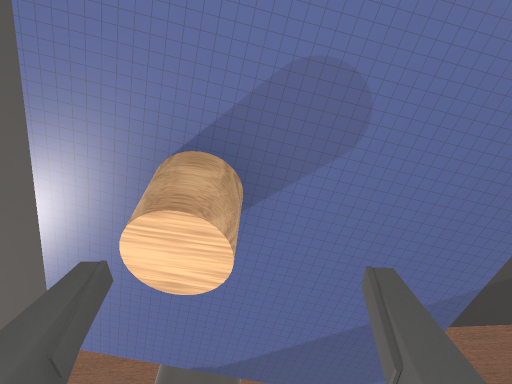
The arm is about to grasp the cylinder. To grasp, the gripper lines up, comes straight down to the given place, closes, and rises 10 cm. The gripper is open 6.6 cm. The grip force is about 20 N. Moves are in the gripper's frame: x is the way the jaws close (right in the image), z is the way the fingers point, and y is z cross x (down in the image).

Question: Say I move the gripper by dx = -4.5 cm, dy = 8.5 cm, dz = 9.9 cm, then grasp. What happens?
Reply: It slips out as the fingers close.
